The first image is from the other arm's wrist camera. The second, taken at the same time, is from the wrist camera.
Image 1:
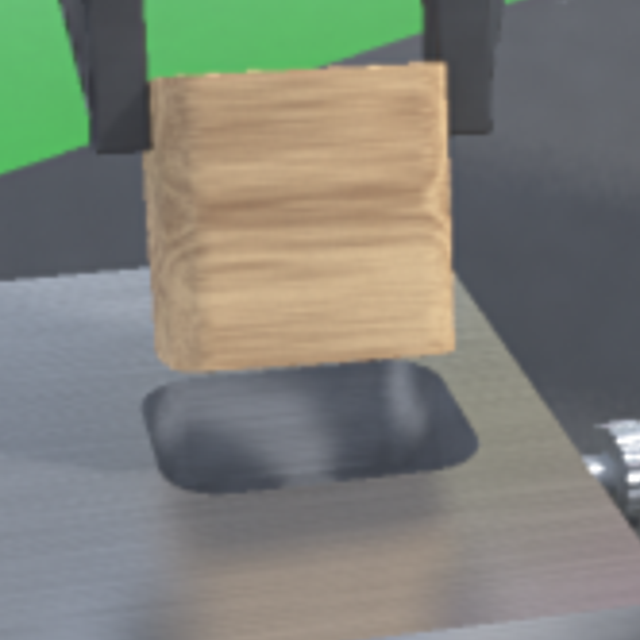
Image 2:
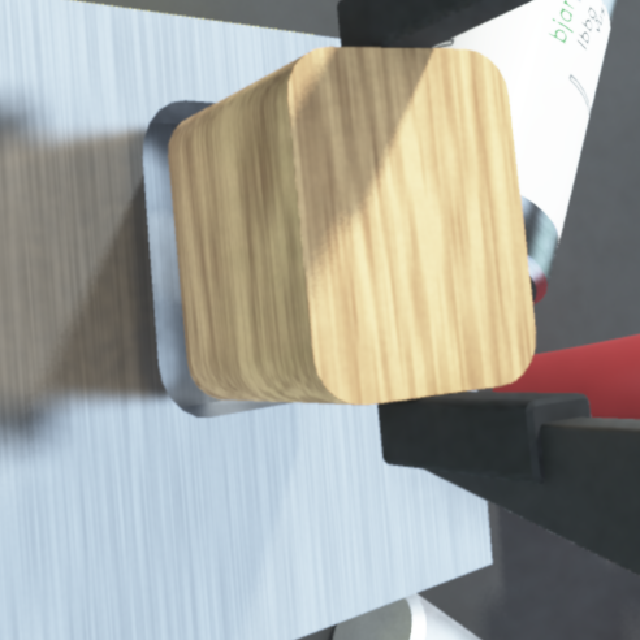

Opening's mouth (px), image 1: (306, 422)
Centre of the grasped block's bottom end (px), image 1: (301, 352)
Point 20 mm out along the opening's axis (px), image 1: (305, 288)
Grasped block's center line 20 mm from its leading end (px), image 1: (294, 203)
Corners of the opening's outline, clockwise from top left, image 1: (133, 384), (427, 354), (495, 464), (168, 501)
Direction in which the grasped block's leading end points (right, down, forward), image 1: [0.05, 0.98, 0.19]
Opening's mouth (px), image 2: (244, 256)
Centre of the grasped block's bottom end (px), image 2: (275, 252)
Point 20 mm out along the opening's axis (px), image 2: (349, 244)
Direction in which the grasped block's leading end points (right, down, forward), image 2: [-0.46, 0.09, 0.88]
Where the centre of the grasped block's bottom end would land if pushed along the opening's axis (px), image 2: (229, 257)
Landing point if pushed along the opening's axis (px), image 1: (301, 413)

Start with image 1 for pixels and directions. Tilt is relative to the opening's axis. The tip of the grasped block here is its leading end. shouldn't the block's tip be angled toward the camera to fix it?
no

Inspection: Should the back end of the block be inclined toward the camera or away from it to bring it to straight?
The back end should be inclined 20° toward the camera.

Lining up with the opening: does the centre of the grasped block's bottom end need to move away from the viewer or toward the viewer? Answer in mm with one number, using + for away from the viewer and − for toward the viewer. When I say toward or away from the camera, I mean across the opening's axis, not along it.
-2.8

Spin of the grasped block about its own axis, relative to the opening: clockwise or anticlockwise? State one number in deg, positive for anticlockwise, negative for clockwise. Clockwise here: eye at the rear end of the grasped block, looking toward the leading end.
0

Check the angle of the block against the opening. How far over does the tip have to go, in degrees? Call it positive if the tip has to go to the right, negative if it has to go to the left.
-2°
